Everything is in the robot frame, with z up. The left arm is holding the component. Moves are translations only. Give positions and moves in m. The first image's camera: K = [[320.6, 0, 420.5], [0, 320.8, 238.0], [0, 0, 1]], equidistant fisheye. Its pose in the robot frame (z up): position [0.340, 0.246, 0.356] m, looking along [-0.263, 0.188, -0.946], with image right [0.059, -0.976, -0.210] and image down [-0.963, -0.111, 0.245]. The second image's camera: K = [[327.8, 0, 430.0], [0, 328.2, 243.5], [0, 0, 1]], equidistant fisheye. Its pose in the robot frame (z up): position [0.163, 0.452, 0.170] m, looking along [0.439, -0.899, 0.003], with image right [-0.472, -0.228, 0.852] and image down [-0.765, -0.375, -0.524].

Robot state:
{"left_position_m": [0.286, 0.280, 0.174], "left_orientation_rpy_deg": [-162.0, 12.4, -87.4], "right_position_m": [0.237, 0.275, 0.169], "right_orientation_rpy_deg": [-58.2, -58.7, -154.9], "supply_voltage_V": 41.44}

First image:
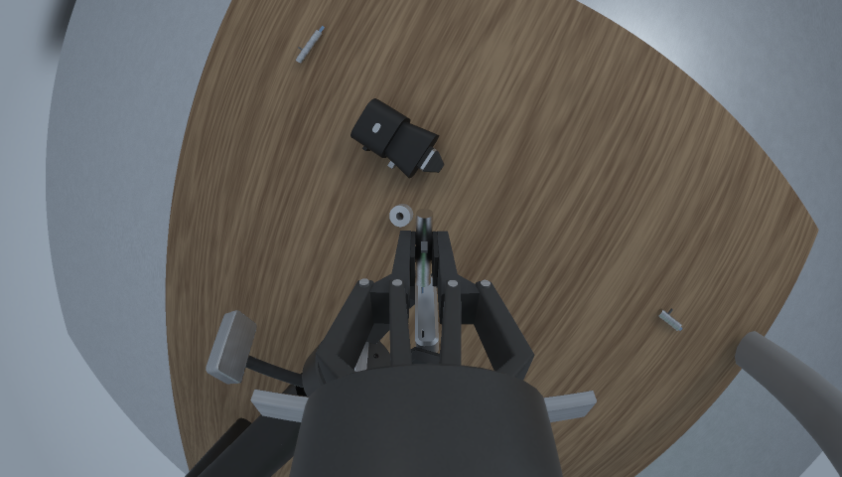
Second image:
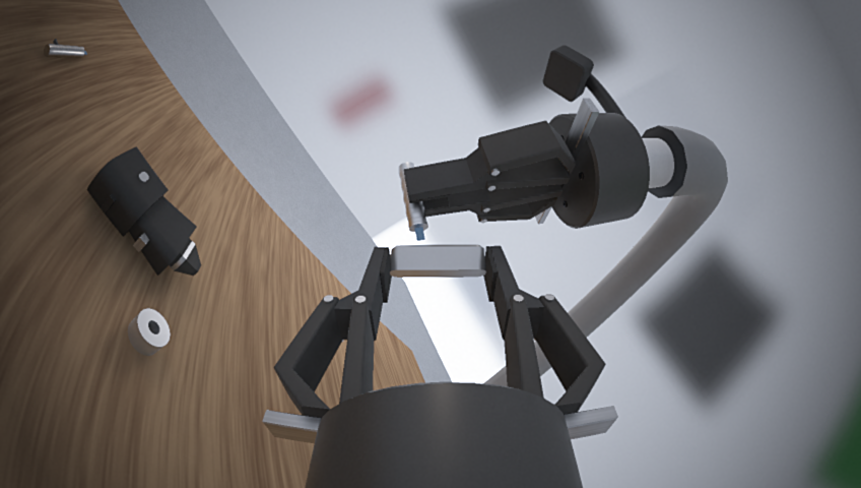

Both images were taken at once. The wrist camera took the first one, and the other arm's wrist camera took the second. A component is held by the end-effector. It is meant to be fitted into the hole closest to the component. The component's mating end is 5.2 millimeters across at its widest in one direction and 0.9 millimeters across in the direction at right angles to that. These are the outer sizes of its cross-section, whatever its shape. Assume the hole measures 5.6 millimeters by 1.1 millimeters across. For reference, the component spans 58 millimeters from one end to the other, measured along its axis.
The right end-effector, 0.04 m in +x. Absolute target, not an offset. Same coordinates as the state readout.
[0.277, 0.275, 0.169]
